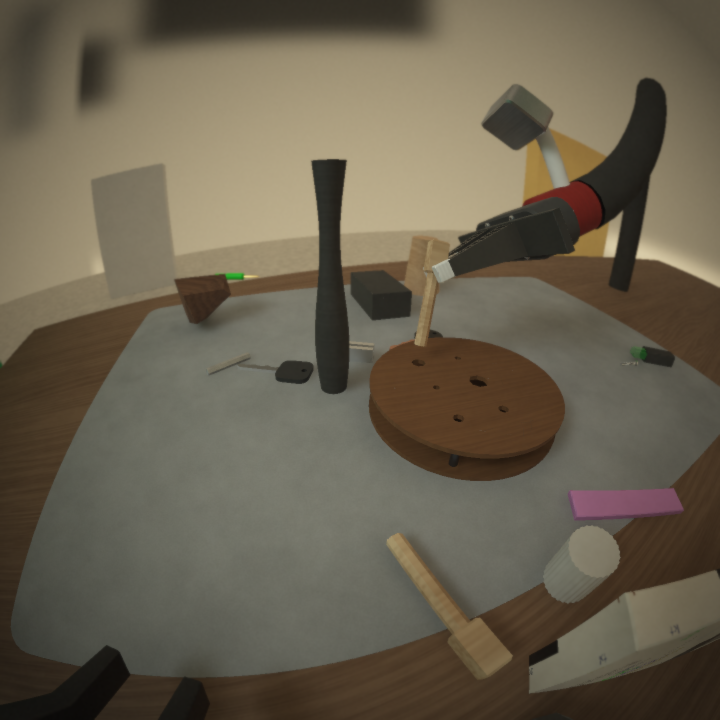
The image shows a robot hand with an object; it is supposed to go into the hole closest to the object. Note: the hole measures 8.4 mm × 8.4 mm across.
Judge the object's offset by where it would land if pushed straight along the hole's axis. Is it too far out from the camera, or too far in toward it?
Too far out from the camera, 2.8 mm.
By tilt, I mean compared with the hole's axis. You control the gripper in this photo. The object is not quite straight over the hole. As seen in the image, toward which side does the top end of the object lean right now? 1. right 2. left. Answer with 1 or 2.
1
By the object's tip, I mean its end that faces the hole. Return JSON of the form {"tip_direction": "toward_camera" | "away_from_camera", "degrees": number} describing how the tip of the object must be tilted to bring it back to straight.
{"tip_direction": "away_from_camera", "degrees": 20}
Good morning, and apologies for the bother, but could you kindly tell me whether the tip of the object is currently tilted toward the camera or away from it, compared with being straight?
Toward
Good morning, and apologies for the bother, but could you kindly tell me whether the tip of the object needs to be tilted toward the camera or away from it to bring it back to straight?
Away
